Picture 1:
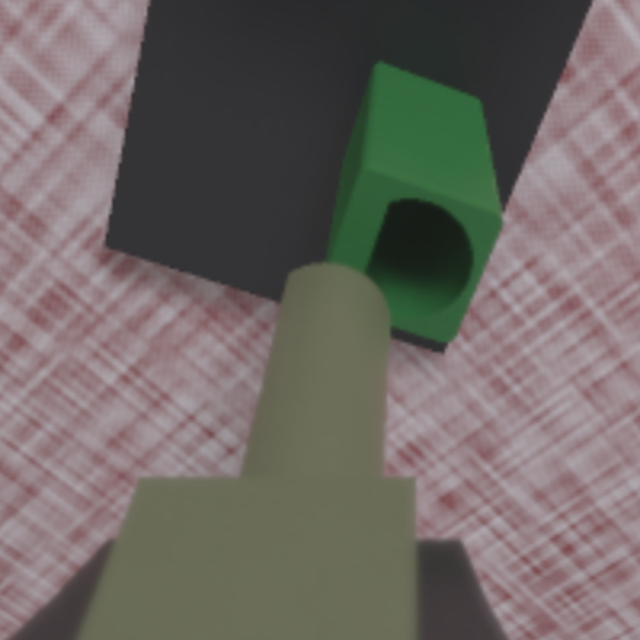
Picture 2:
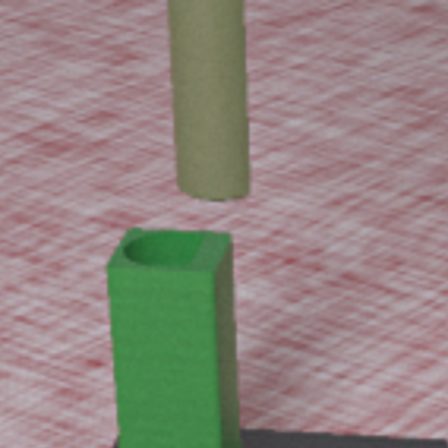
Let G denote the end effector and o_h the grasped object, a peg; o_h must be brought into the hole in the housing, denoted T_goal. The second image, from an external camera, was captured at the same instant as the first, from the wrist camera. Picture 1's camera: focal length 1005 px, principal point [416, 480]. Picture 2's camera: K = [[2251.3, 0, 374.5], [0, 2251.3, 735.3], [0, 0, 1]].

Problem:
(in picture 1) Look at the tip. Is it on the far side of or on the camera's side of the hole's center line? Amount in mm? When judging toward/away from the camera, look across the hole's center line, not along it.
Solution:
far side, 4.3 mm

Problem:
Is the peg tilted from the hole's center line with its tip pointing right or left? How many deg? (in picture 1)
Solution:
0°

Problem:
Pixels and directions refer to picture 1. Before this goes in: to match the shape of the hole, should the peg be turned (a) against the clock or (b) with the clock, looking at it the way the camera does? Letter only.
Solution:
b

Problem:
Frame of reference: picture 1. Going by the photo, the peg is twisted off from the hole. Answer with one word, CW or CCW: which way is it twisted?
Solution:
CCW

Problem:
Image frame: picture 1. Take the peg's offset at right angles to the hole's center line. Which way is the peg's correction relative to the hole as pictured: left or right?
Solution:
Right

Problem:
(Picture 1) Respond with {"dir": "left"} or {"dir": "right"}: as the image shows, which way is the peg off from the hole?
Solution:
{"dir": "left"}
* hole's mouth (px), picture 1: [409, 260]
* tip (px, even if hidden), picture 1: [328, 319]
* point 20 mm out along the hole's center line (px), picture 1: [408, 341]
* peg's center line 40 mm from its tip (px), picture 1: [293, 544]
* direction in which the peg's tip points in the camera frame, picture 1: [0.00, -0.59, 0.81]
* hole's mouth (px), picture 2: [170, 249]
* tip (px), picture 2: [220, 187]
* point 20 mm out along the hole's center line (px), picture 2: [163, 127]
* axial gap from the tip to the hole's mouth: 8.4 mm
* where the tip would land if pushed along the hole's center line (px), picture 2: [222, 237]
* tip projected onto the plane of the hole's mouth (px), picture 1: [333, 287]

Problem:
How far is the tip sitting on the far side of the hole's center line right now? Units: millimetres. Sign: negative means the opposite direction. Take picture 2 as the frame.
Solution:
4.5
